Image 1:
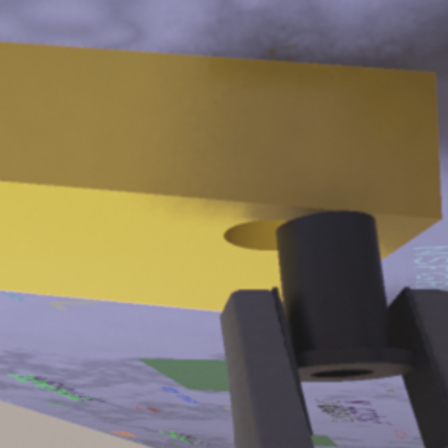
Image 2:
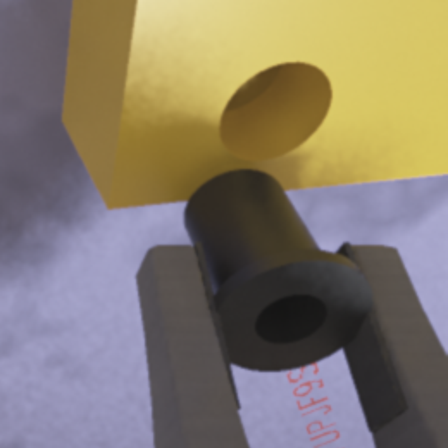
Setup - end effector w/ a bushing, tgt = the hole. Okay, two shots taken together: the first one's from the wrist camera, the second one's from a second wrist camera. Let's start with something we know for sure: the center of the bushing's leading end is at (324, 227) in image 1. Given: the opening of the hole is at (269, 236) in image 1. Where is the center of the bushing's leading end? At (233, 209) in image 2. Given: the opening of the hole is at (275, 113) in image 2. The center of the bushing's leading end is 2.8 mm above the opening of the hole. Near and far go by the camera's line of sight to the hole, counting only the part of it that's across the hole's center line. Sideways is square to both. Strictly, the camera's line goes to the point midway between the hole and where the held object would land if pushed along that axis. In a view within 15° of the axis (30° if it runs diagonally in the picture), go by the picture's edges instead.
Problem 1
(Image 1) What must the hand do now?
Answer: Swing the bushing's rear end 6° left and 2° closer to the camera, pivoting on its tip. Shift the bushing 7.7 mm left and 11.1 mm farther from the camera. Then push it straight in.
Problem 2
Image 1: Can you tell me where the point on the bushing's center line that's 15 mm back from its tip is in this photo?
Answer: (336, 330)
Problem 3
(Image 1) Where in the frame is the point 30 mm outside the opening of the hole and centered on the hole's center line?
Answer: (266, 424)
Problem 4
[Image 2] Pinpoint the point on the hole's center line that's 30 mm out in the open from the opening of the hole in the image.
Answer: (414, 266)
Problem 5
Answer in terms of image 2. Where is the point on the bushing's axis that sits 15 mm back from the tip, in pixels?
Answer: (272, 284)
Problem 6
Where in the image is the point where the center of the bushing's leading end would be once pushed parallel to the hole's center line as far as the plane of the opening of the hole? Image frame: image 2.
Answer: (224, 197)
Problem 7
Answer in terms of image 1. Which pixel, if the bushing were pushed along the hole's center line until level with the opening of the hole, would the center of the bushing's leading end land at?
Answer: (324, 209)
